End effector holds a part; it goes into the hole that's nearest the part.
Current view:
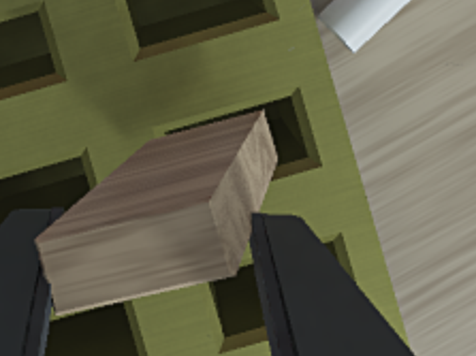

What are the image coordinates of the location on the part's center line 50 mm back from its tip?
(161, 217)
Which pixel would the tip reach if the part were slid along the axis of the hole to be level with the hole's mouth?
(209, 139)
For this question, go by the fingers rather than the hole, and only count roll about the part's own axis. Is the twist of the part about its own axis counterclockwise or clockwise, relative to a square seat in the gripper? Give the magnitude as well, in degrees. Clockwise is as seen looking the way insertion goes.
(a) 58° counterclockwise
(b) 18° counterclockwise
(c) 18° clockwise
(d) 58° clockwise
b
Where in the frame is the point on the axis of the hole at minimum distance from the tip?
(241, 156)
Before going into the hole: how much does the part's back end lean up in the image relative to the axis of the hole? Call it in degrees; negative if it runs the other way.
3
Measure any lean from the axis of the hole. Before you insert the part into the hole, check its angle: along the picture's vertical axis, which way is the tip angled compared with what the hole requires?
Down
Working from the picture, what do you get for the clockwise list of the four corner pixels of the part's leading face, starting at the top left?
(152, 141), (261, 112), (274, 156), (165, 184)
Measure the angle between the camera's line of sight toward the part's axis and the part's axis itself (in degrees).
14°
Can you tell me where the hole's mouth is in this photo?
(237, 147)
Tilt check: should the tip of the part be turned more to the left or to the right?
left
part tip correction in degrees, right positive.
-13
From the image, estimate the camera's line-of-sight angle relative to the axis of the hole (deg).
15°
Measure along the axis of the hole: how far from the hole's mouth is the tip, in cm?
0.8 cm
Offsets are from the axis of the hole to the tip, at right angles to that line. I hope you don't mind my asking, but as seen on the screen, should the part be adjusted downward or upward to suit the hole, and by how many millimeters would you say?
Downward, 2 mm
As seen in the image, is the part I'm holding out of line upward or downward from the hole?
upward
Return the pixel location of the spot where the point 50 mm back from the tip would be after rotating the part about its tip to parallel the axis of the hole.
(240, 240)
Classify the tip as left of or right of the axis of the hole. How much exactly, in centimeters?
left, 0.6 cm
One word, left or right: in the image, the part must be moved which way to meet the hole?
right
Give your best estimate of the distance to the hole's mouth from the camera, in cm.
19.1 cm
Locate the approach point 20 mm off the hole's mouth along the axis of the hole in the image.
(248, 174)
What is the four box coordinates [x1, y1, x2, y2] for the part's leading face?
[152, 112, 274, 184]
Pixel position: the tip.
(212, 148)
